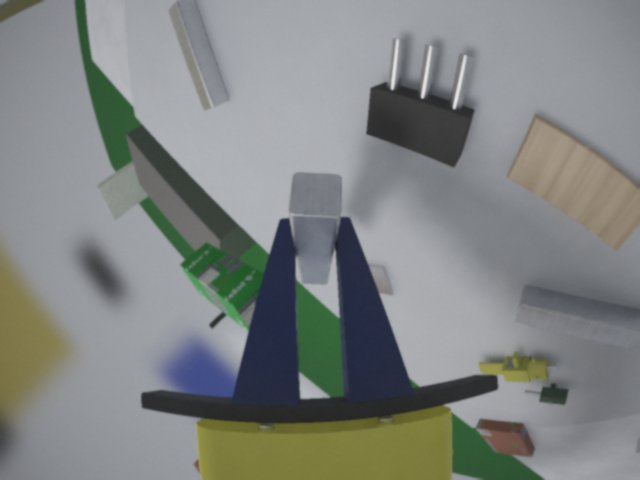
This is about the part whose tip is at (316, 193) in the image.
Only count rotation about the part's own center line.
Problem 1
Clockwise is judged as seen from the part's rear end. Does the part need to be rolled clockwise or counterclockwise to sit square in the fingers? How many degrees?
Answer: clockwise, 6 degrees

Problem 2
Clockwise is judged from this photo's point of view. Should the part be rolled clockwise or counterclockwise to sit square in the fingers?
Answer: counterclockwise

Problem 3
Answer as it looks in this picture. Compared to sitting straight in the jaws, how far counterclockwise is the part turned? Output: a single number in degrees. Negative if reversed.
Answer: -6

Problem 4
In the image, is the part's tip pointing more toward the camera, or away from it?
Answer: toward

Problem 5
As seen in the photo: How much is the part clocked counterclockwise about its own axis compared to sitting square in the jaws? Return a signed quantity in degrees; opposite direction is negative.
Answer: -6
